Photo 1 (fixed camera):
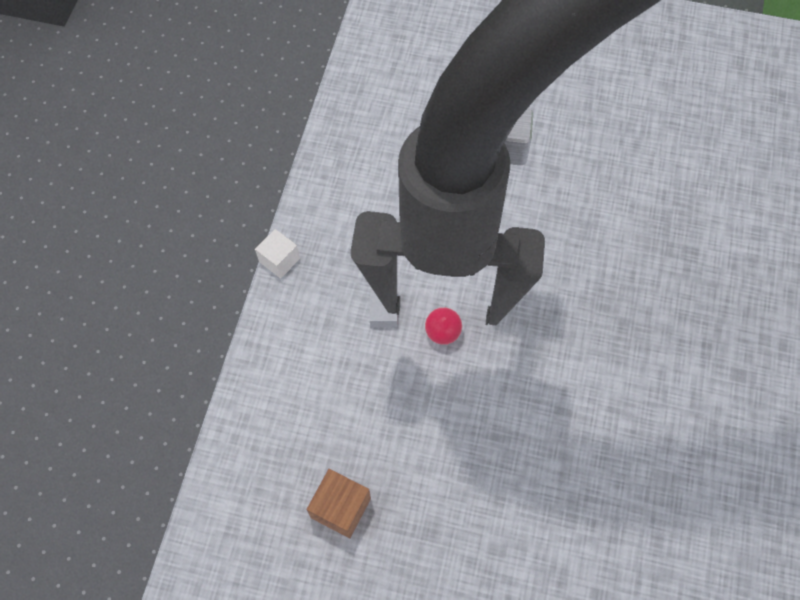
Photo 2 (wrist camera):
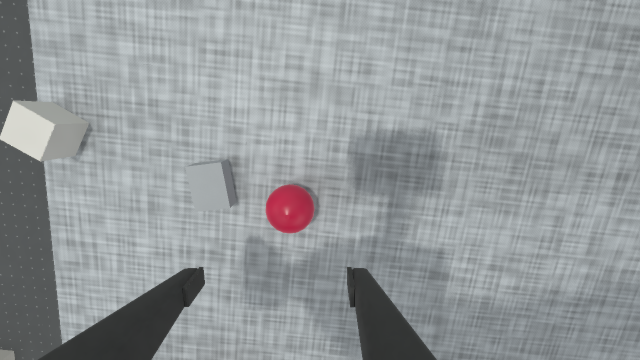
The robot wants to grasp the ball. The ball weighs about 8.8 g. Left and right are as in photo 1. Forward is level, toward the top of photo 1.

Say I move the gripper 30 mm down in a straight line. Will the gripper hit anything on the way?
No
